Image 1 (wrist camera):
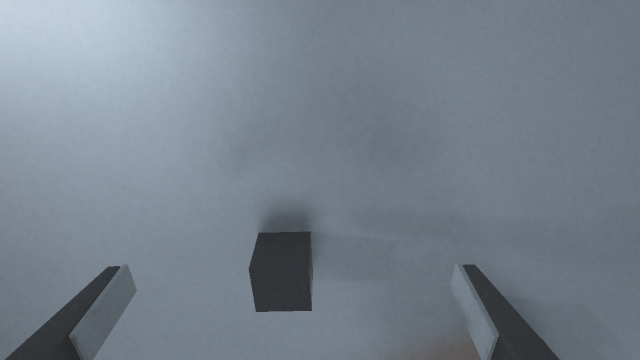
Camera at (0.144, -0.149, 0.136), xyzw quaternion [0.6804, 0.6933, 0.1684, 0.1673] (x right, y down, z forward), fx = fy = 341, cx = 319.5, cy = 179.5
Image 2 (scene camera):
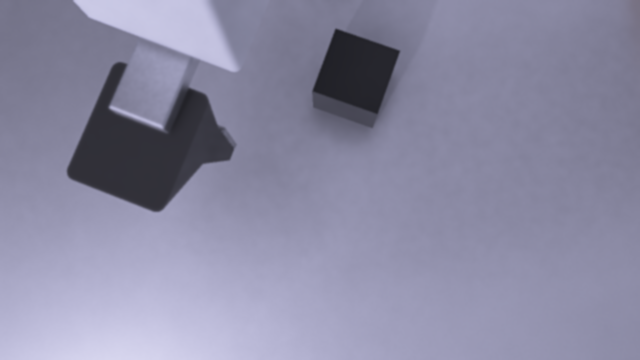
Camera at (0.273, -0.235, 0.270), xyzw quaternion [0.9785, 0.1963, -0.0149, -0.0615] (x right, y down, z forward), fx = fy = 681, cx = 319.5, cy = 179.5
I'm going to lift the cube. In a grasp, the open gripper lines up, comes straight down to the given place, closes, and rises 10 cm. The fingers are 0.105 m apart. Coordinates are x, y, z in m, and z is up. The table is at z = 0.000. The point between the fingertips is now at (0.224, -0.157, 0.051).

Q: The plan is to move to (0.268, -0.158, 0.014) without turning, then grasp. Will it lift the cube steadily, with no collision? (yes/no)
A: yes

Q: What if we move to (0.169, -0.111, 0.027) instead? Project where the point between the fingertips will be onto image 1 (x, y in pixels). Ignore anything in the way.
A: (438, 93)

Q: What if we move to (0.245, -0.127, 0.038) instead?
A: (371, 295)
